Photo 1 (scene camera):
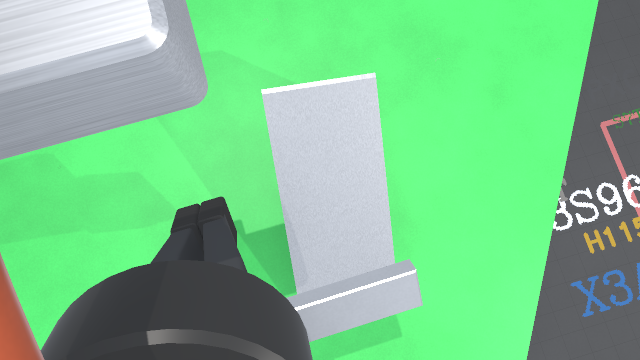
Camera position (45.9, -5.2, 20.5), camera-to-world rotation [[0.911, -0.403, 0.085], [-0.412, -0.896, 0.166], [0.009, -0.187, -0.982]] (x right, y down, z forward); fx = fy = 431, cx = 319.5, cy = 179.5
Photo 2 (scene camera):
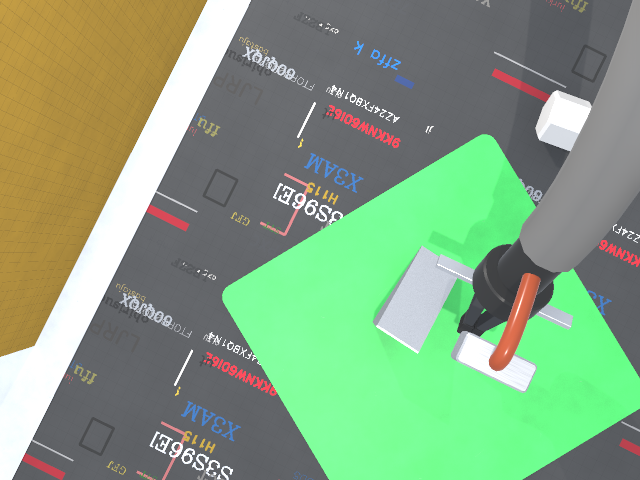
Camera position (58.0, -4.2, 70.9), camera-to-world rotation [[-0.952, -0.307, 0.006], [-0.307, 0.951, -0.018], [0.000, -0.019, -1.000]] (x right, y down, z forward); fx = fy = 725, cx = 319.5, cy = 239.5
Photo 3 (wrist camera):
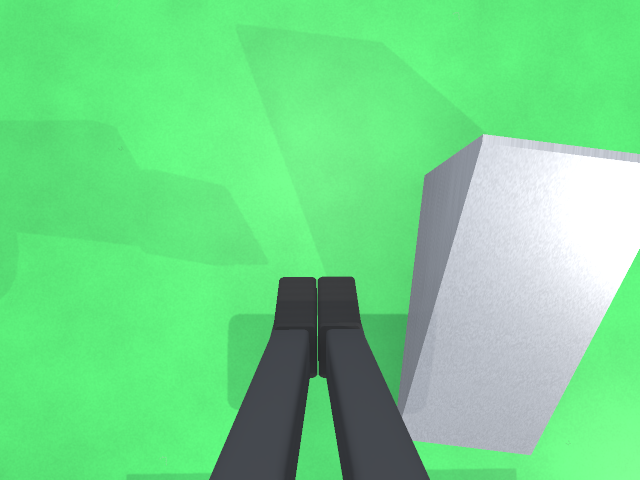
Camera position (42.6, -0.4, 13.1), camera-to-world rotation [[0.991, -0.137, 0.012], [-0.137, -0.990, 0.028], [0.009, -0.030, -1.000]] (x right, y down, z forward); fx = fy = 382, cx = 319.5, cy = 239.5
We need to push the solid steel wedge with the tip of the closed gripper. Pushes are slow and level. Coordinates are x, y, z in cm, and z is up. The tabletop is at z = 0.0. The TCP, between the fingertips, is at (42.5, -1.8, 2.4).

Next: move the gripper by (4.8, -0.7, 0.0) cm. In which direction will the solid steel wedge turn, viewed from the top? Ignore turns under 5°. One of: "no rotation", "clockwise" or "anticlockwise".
anticlockwise
